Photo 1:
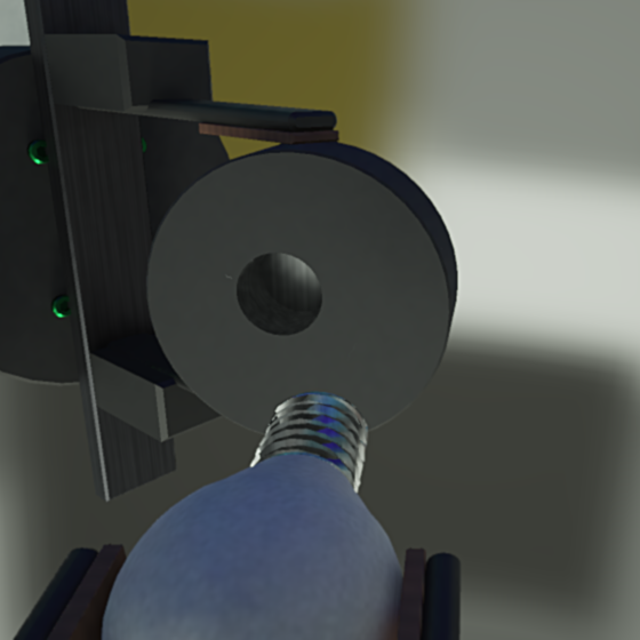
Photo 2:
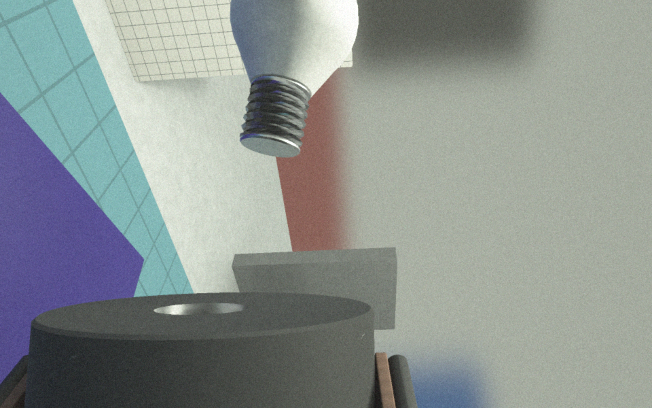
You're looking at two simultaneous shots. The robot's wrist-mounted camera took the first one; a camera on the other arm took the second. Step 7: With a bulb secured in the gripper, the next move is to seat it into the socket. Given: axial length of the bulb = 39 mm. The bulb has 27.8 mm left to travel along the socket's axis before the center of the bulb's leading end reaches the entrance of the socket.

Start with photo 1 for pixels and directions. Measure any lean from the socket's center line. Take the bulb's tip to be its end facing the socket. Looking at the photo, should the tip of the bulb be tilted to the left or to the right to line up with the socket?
To the right.

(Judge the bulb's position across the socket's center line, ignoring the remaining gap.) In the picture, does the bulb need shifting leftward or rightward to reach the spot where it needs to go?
It needs shifting leftward.

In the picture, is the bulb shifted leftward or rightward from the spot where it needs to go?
It's shifted rightward.

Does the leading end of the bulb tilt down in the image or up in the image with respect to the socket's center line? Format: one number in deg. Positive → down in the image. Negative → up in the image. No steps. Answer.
-10

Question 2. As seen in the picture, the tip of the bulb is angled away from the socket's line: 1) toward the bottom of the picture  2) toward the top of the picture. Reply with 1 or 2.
2

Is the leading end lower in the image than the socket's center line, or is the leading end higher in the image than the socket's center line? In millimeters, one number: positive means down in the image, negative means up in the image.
8
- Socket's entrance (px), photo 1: [279, 294]
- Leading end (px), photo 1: [320, 429]
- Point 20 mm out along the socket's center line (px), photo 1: [232, 340]
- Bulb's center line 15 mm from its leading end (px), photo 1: [292, 519]
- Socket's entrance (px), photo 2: [202, 308]
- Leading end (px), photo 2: [269, 148]
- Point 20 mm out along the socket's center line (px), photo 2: [206, 176]
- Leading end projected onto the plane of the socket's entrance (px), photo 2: [267, 298]
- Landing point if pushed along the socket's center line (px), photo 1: [364, 345]

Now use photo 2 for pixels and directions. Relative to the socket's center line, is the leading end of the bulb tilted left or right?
Left

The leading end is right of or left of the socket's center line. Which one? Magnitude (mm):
Right, 10 mm

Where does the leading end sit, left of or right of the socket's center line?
Right
